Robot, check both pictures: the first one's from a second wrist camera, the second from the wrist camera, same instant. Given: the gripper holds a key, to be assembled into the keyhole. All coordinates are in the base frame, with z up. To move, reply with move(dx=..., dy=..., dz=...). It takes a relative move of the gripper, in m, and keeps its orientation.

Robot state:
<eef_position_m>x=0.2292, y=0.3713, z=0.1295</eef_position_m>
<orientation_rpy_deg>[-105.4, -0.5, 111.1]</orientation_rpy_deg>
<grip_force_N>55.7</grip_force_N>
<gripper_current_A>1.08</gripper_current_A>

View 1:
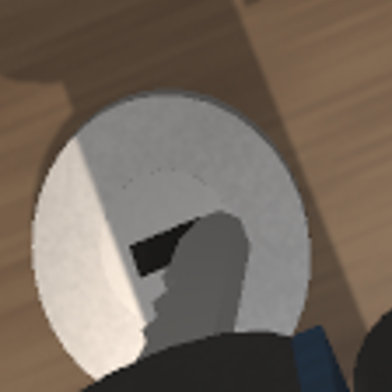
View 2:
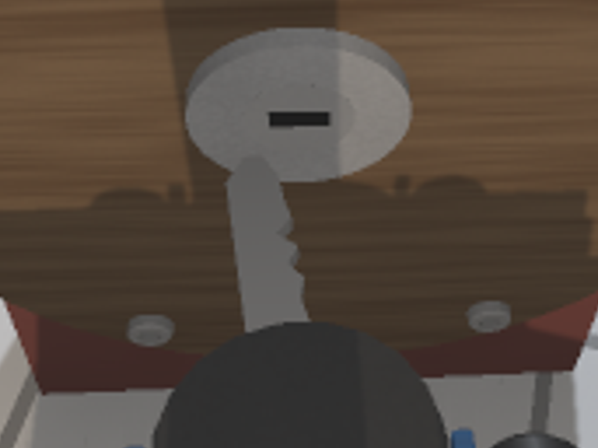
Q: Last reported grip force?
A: 55.7 N

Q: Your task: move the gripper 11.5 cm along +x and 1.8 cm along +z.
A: move(dx=0.1150, dy=0.0000, dz=0.0180)
